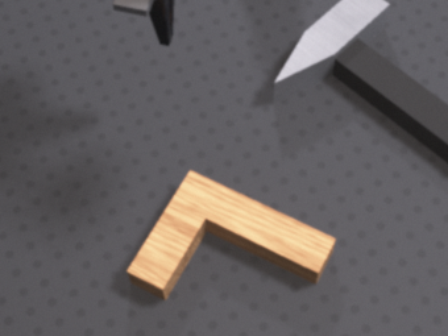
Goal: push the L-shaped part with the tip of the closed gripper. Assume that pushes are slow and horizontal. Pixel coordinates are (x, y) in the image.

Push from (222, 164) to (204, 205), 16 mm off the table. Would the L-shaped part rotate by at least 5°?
Yes.
